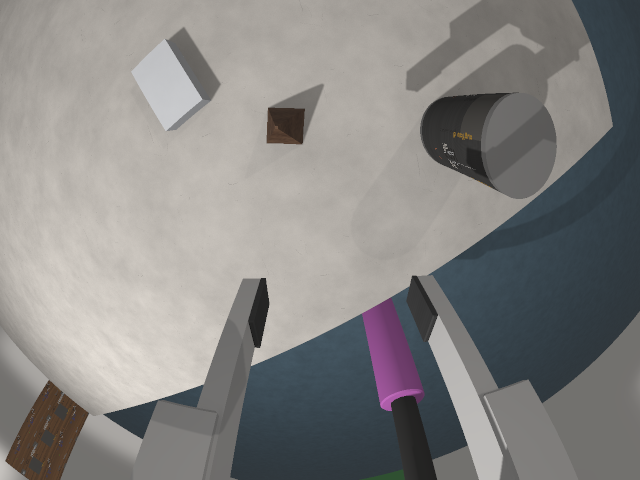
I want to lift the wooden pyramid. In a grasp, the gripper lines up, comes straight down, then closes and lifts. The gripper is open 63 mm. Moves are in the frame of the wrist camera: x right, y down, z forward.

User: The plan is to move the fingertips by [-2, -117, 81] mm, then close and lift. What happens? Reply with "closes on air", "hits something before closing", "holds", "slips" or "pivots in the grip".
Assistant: hits something before closing

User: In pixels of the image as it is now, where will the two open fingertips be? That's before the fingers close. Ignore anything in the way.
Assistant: [289, 122] and [367, 123]

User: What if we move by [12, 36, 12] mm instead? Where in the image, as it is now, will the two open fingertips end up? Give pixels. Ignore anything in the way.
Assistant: [299, 354] and [417, 347]

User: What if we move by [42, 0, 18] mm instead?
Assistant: [357, 284] and [464, 278]

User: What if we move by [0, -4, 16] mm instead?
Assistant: [274, 276] and [398, 274]

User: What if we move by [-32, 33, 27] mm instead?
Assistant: [226, 335] and [334, 337]

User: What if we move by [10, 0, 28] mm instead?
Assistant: [297, 281] and [409, 278]

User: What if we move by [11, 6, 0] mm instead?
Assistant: [291, 304] and [428, 299]

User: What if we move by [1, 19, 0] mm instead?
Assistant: [271, 331] and [407, 327]

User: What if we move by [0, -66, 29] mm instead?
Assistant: [279, 161] and [389, 162]
